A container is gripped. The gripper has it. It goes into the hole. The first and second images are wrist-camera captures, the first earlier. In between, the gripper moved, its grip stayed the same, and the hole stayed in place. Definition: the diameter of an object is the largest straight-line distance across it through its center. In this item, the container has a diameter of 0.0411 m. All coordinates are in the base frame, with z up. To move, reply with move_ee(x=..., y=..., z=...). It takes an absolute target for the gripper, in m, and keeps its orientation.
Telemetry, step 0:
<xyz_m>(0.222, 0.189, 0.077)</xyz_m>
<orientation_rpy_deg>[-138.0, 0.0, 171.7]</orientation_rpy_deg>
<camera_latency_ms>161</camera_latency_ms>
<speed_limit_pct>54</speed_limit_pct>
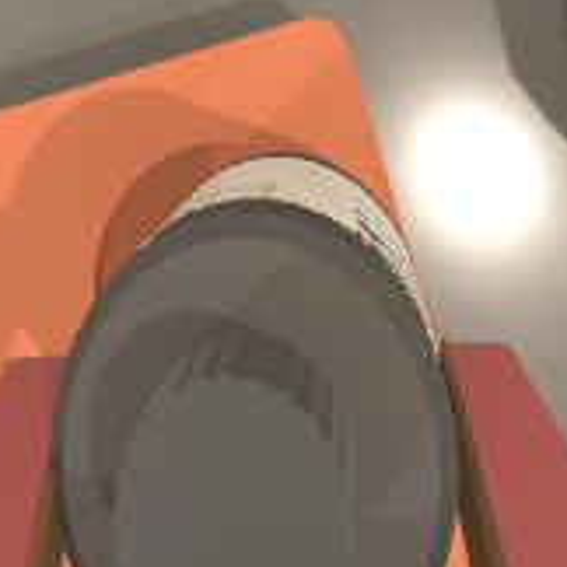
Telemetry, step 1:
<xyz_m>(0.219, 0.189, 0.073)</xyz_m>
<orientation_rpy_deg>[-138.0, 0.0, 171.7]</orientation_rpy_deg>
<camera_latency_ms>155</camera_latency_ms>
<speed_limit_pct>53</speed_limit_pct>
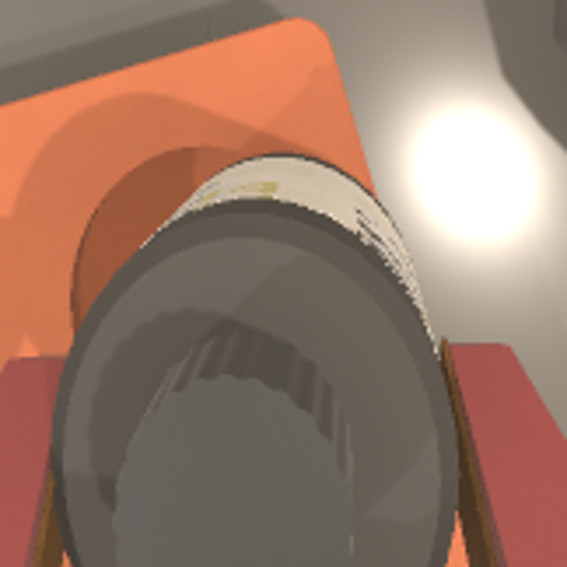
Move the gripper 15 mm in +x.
move_ee(x=0.234, y=0.189, z=0.073)
